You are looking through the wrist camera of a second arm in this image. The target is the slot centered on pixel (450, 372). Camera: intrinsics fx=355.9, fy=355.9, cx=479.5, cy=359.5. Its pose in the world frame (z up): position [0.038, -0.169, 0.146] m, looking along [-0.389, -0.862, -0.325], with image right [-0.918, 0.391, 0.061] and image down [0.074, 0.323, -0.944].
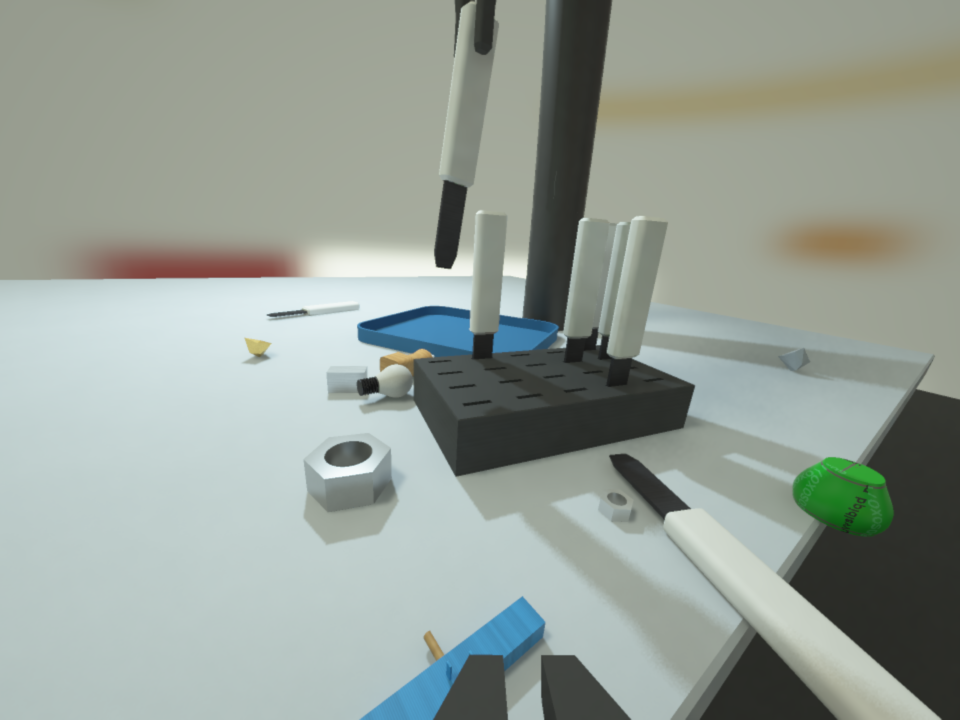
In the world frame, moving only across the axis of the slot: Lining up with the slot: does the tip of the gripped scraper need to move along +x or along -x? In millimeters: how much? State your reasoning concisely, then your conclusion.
Move right ≈ 6.1 mm, along [-0.95, 0.32, 0.00]
Move to the far side ≈ -8.1 mm, along [-0.32, -0.95, 0.00]
x: 6.1 × -0.95 + -8.1 × -0.32 = -3.2 mm
So: 3.2 mm -x

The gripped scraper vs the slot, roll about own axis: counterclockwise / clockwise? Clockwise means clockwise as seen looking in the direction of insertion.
Counterclockwise

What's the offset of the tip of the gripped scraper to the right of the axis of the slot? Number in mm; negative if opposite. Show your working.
Bottom at (443,268), slot at (450,372)
Gap along the axis ≈ 62.1 mm
Pushed straight in, it lands at (440,368)
Its miss has a component of 9.8 px left
Scale that way ≈ 1.59 px/mm
Offset = 9.8 / 1.59 = 6.2 mm
So: -6.2

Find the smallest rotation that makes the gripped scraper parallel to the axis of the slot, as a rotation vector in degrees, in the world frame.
[0, 7, 0]

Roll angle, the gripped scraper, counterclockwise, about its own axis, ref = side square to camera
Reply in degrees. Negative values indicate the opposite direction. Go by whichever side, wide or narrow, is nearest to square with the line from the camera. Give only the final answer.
33

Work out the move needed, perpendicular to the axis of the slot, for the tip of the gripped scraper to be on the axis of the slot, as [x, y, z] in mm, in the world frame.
[-3.3, 9.6, 0.0]

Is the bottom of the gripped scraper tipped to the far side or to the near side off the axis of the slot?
Near side

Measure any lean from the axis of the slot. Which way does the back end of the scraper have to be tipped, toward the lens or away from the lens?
Toward the lens

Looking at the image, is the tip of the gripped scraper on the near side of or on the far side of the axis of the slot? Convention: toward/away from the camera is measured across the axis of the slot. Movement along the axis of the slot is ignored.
Far side

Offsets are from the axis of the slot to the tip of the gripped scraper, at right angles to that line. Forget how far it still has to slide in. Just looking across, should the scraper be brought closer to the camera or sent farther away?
closer

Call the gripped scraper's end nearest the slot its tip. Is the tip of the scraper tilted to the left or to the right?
The tip is tilted to the left.

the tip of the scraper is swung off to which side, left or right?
left

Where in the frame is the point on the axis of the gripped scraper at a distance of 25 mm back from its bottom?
(450,223)

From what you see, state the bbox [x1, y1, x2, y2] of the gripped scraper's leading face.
[435, 267, 451, 269]

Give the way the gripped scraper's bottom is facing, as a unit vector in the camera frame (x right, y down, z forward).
[-0.18, 0.95, 0.27]

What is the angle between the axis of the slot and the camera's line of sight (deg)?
69

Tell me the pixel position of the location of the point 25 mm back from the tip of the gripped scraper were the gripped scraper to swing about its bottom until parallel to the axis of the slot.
(444,222)

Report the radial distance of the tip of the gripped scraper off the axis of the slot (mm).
10.1
